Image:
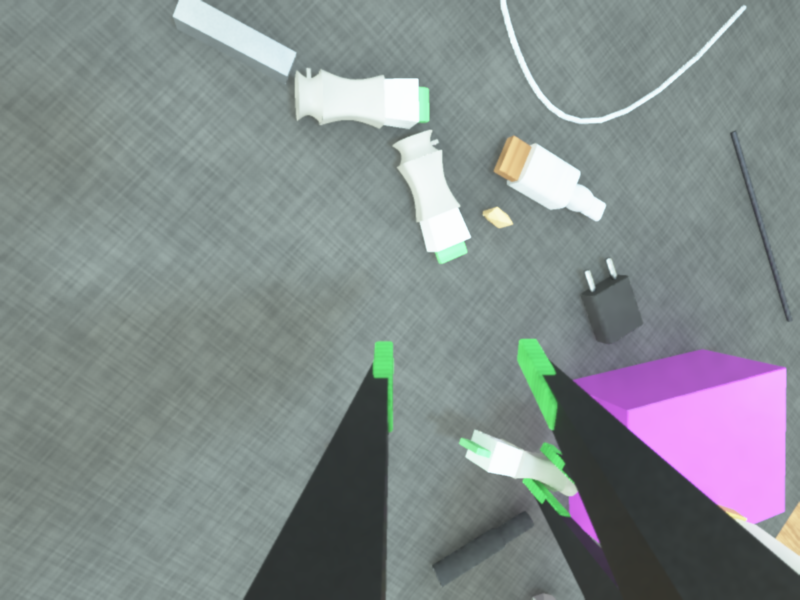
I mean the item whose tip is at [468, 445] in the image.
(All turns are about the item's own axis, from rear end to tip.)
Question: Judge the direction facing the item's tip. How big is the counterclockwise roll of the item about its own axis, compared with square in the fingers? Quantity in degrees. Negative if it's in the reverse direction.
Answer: 15

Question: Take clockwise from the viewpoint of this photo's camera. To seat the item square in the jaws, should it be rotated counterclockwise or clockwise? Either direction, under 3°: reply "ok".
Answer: clockwise

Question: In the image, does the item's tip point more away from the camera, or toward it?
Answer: toward
